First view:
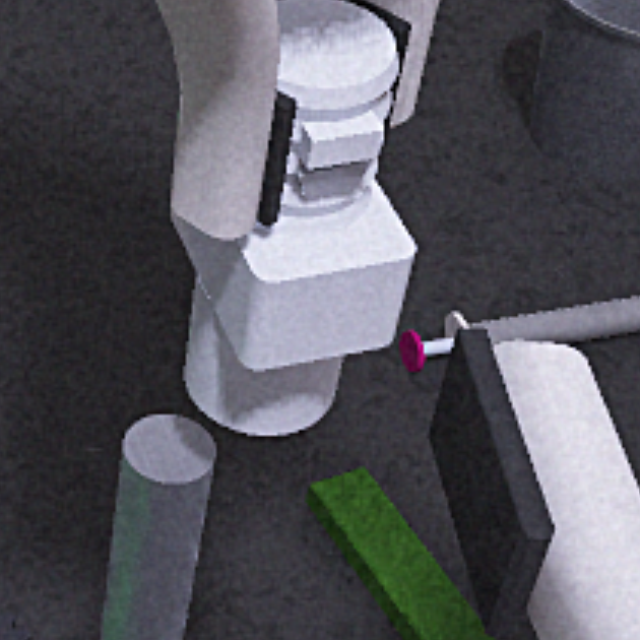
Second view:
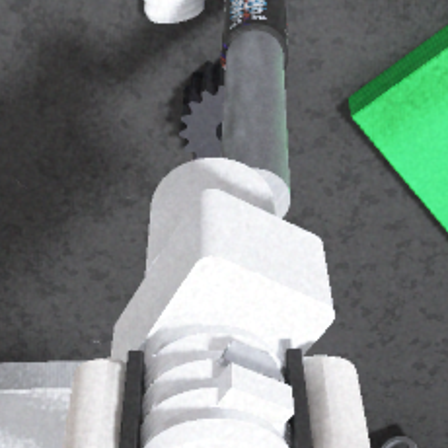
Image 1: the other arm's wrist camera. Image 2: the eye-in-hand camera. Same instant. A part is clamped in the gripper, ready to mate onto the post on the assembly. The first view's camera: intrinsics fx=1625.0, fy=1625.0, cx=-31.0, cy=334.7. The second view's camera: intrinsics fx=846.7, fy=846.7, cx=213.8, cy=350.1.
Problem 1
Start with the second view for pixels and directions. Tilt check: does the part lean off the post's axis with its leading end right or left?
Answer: left
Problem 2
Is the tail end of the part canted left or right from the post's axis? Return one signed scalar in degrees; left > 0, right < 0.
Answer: -3
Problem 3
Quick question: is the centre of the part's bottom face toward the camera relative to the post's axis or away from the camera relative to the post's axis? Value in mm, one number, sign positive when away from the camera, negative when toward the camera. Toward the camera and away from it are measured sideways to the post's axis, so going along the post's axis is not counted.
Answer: -8
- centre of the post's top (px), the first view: (169, 448)
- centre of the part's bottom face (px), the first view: (259, 379)
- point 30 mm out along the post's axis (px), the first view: (192, 297)
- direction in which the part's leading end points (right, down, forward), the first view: [0.01, 0.69, 0.72]
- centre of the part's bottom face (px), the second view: (213, 211)
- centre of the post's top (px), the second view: (253, 200)
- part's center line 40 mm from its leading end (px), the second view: (215, 383)
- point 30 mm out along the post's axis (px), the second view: (253, 305)
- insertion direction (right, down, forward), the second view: [0.04, -0.69, 0.72]
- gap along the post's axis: 16 mm
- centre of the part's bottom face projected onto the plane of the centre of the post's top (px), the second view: (216, 160)
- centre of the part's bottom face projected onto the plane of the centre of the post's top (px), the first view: (244, 455)
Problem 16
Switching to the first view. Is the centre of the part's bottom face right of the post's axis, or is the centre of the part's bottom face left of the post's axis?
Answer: right
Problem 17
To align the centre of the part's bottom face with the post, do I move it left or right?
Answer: left
